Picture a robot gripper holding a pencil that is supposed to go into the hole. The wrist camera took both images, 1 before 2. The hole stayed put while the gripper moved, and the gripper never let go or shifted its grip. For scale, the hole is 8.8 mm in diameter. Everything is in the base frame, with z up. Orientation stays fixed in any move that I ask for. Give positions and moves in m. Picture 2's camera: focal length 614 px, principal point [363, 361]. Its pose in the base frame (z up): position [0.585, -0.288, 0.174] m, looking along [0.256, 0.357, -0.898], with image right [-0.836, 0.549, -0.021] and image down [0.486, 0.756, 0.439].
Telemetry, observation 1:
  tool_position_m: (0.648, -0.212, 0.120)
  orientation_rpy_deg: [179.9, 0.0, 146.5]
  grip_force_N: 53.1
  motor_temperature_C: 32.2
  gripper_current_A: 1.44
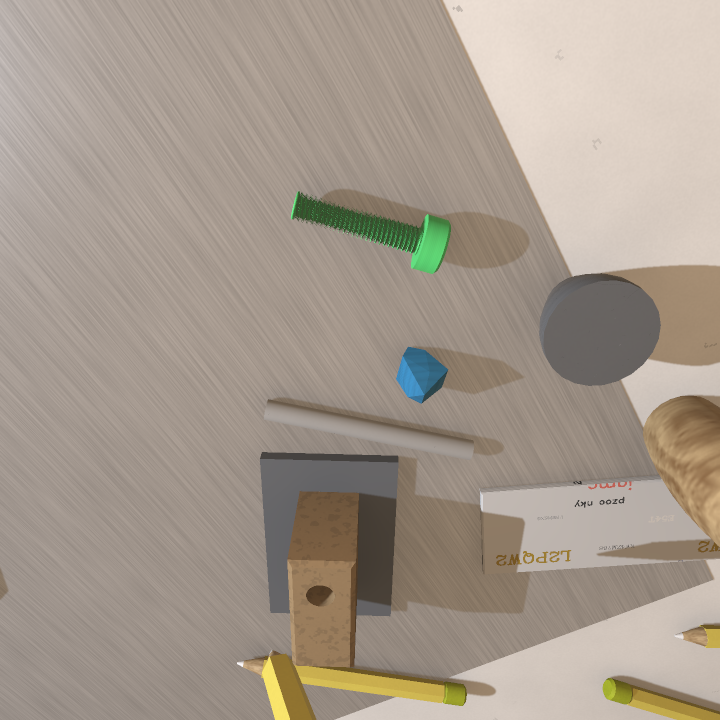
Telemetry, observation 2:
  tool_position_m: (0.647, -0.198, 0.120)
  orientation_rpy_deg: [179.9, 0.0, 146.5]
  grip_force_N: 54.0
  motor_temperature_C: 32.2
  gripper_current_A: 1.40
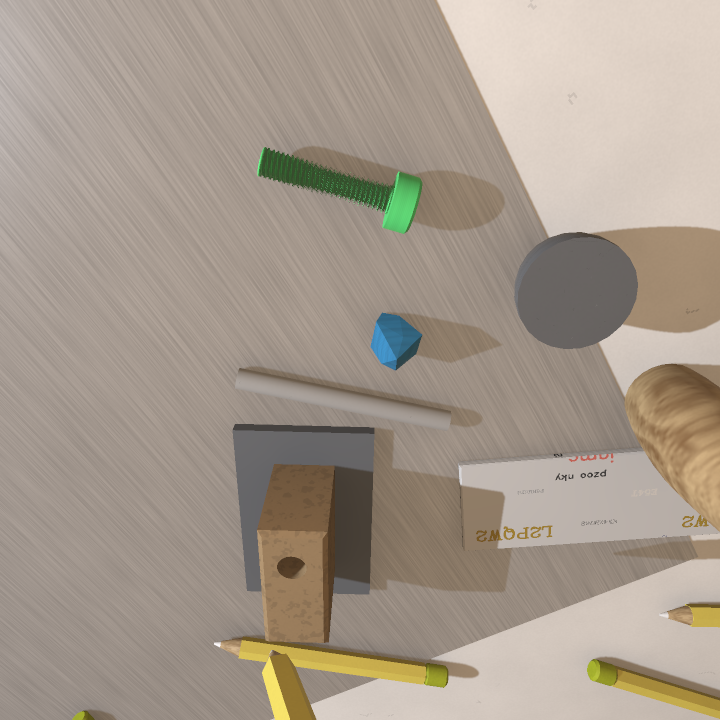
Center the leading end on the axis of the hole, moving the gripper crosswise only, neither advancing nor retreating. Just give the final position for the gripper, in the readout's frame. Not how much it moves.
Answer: (0.643, -0.201, 0.120)

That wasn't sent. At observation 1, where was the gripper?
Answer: (0.648, -0.212, 0.120)

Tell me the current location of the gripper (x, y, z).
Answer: (0.647, -0.198, 0.120)
